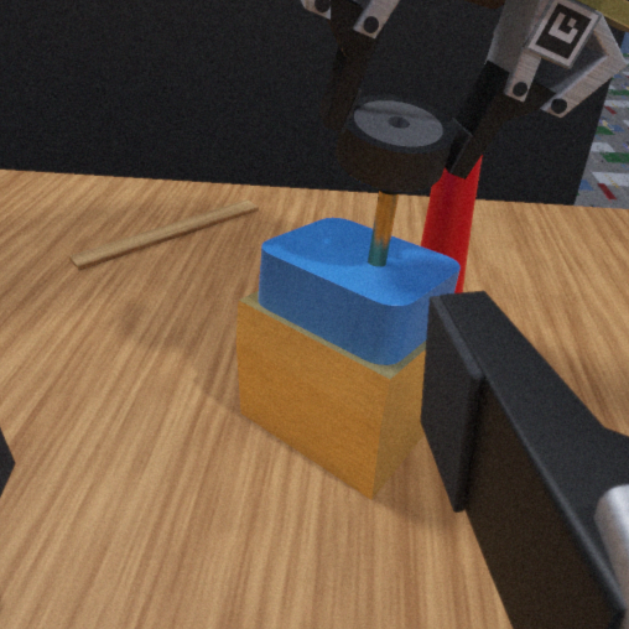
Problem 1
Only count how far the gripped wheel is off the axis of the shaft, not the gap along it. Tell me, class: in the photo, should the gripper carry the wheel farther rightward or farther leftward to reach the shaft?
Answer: It should carry it farther rightward.

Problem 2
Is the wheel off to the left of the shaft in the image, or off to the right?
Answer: It's off to the left.

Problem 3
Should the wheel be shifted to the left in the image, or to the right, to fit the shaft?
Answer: It should be shifted to the right.

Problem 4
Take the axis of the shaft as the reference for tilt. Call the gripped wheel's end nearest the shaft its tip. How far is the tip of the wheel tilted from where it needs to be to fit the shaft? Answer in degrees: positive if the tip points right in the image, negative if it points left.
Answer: -4°

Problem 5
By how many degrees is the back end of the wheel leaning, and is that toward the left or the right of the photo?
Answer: 4°, toward the right.

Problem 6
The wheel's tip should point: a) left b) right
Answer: b

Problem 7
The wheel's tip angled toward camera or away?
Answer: away

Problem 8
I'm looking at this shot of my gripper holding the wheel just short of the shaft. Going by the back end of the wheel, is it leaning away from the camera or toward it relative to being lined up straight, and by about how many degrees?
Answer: Toward the camera, 17°
